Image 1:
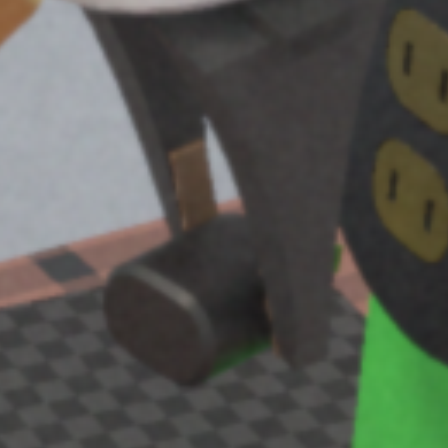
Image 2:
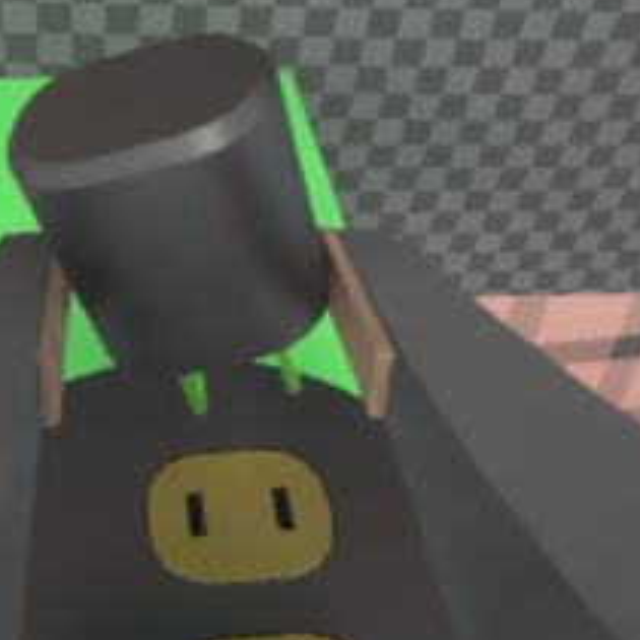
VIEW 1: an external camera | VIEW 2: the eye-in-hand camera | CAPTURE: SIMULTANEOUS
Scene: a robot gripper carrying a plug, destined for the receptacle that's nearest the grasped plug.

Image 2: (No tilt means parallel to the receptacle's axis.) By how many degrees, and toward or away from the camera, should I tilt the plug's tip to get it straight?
4 degrees, toward the camera.
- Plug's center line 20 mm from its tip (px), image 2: [206, 284]
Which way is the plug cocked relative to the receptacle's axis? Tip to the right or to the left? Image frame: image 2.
Right
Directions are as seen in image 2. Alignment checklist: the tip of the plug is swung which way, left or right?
right
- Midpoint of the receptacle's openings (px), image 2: [239, 511]
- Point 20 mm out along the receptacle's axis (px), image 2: [249, 425]
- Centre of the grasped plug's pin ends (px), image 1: [314, 242]
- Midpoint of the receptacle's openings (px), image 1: [410, 200]
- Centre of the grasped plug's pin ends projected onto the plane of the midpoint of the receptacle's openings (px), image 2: [235, 483]
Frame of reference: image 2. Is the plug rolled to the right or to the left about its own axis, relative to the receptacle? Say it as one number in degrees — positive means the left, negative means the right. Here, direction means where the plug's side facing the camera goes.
3
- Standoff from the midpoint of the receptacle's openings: 22 mm
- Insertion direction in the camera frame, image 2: [-0.03, 0.75, 0.66]
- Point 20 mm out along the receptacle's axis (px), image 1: [327, 220]
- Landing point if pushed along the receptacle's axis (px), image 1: [408, 220]
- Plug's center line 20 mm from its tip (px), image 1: [249, 277]
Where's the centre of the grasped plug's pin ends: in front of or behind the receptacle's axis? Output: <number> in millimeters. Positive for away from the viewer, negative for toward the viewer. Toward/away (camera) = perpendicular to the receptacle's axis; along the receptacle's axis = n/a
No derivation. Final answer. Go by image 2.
5
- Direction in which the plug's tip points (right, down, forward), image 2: [0.28, 0.70, 0.65]
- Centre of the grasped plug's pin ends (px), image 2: [245, 385]
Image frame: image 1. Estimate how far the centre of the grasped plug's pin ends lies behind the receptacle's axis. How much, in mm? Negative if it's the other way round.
3
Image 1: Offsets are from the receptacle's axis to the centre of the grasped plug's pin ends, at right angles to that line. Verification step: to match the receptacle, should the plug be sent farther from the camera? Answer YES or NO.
NO
